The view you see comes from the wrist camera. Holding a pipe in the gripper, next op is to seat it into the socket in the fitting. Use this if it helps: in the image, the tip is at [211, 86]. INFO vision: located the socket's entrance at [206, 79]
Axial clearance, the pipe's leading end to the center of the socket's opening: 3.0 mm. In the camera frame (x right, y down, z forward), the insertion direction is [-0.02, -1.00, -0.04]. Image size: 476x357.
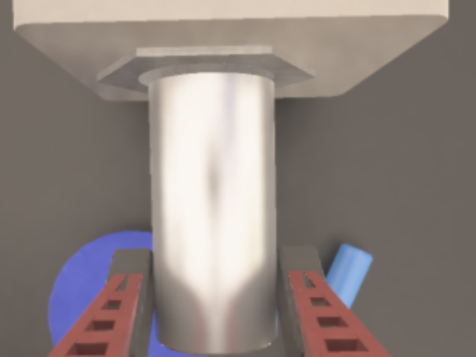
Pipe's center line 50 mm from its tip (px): [215, 305]
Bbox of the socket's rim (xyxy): [138, 63, 274, 92]
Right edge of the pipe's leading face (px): [273, 85]
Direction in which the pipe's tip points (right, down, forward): [-0.02, -1.00, -0.04]
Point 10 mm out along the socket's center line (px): [206, 121]
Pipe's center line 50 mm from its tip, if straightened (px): [215, 305]
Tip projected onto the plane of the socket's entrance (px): [210, 72]
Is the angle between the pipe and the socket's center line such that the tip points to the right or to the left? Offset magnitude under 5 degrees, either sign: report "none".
none
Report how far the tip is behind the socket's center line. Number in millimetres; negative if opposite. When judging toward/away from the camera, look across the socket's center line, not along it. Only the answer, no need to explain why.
-7
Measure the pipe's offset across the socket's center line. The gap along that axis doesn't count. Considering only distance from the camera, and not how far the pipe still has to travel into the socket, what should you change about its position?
Move it farther from the camera
